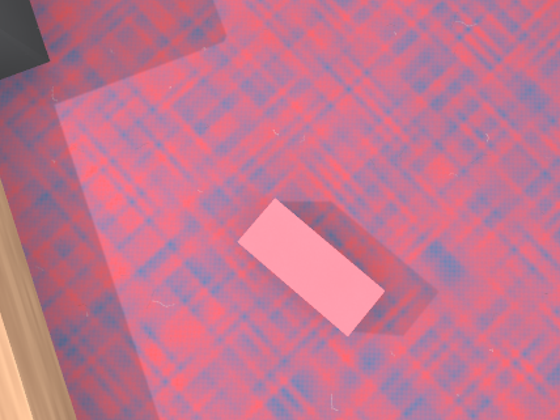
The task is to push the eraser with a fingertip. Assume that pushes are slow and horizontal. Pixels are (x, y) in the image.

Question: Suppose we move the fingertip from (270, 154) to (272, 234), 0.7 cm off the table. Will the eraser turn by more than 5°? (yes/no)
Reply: yes
